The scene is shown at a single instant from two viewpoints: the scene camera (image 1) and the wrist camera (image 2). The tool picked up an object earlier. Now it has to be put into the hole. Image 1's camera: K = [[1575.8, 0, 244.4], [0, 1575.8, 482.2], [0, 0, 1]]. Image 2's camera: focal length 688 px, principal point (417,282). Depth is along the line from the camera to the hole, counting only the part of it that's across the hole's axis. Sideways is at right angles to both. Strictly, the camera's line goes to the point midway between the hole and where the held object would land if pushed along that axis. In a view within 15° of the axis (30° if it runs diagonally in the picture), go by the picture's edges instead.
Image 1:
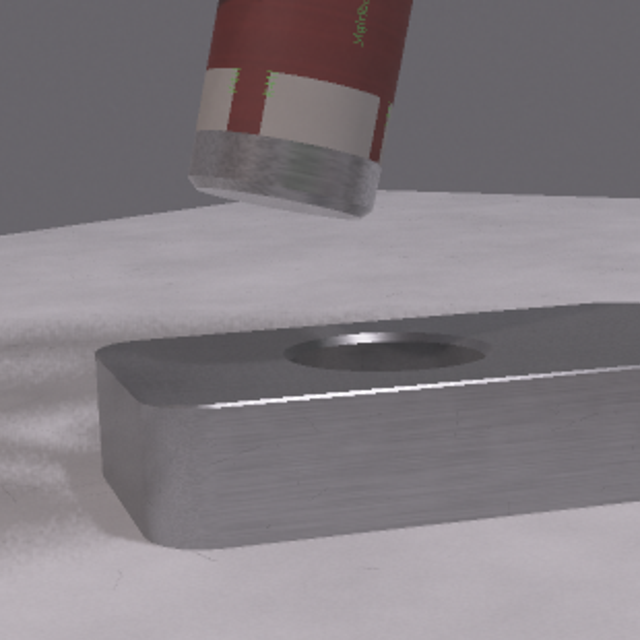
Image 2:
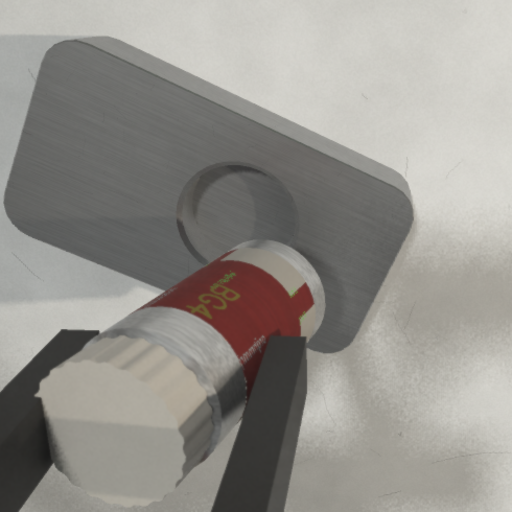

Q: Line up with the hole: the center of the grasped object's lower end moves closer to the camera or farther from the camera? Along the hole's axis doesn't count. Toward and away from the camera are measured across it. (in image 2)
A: Closer
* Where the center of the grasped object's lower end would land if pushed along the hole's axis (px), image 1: (283,353)
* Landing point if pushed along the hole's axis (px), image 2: (284,260)
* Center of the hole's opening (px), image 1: (388,350)
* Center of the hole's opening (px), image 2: (238,221)

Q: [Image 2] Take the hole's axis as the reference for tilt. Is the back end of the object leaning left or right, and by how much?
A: Left, 14°

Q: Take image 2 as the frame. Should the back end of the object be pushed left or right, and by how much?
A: Right, 14°
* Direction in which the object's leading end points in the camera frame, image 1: [-0.18, 0.98, 0.11]
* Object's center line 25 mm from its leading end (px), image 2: (236,324)
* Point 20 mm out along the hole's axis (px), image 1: (386,253)
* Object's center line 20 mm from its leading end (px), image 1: (296,105)
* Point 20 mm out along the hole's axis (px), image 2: (226,239)
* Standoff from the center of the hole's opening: 30.7 mm
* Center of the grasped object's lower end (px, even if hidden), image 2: (271,293)
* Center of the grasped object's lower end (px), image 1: (278,204)

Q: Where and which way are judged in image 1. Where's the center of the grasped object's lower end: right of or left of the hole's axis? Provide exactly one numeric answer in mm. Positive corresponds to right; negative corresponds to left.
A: -21.7

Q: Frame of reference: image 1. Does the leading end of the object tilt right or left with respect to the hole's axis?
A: Left

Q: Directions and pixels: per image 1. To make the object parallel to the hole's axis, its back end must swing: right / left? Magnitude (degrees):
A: 12 degrees left
